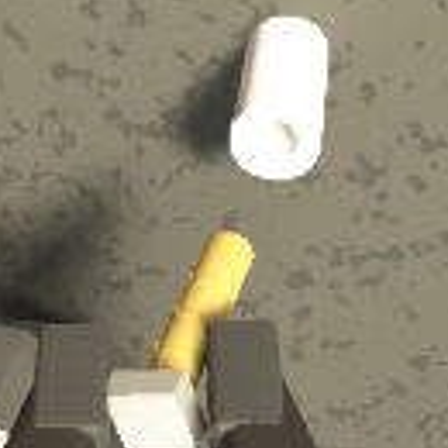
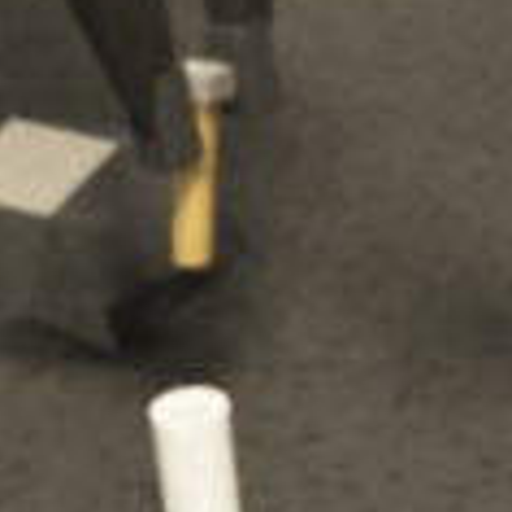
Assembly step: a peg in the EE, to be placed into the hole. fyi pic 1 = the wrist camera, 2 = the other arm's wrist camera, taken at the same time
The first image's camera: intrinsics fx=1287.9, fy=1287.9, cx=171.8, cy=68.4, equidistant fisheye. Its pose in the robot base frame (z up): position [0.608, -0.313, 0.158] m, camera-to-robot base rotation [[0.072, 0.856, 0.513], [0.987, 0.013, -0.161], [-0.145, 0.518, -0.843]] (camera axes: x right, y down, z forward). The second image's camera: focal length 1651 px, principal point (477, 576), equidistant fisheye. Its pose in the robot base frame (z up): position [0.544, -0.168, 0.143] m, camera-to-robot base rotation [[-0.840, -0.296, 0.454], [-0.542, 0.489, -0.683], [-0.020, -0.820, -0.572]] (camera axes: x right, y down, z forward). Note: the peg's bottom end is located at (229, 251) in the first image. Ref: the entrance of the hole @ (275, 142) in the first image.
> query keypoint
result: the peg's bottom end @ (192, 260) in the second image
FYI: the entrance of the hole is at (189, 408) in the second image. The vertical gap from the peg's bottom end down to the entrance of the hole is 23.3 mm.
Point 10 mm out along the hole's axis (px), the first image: (268, 188)
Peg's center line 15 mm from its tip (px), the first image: (189, 337)
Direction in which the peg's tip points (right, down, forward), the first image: [0.31, -0.49, 0.81]
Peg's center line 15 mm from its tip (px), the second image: (195, 160)
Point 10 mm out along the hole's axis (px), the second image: (182, 349)
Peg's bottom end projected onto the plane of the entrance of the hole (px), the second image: (207, 400)
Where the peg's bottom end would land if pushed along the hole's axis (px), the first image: (249, 135)

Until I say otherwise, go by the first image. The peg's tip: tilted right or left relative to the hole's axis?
Right

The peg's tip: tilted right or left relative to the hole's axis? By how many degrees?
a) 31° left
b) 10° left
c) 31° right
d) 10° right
d
